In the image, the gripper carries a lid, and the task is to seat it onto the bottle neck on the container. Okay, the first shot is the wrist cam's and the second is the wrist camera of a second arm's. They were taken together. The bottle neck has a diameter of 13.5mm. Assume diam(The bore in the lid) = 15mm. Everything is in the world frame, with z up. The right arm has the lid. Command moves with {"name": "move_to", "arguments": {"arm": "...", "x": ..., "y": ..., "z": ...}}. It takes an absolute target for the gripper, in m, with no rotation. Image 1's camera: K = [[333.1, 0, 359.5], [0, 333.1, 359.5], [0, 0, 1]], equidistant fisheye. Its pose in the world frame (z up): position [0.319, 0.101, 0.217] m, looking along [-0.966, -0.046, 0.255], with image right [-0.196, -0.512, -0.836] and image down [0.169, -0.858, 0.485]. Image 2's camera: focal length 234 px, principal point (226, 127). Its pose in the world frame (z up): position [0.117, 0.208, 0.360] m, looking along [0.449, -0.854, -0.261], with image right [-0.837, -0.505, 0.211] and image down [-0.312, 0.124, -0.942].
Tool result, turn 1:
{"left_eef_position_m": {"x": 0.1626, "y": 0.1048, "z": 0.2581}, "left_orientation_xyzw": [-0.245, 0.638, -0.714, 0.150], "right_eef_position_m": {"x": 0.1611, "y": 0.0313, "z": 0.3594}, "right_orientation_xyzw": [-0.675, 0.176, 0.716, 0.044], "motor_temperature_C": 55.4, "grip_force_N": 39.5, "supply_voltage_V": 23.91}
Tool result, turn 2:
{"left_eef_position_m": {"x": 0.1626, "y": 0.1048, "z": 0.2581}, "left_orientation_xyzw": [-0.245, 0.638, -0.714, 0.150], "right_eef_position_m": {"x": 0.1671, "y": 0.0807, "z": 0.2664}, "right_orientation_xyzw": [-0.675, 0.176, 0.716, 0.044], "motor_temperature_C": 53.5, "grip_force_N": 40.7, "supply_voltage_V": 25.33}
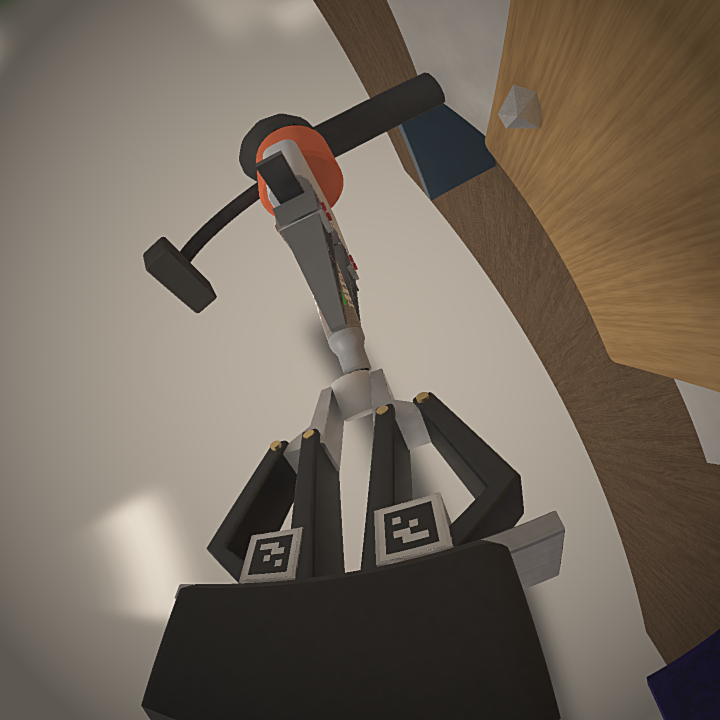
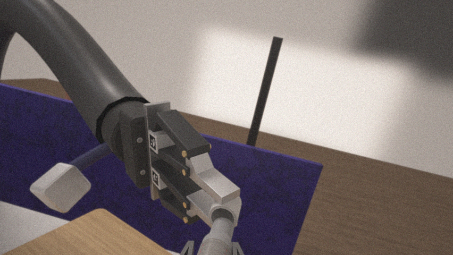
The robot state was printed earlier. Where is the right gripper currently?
{"x": 0.1671, "y": 0.0807, "z": 0.2664}
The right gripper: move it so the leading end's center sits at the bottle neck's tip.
{"name": "move_to", "arguments": {"arm": "right", "x": 0.1652, "y": 0.0807, "z": 0.2618}}
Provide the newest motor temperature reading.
53.5 C
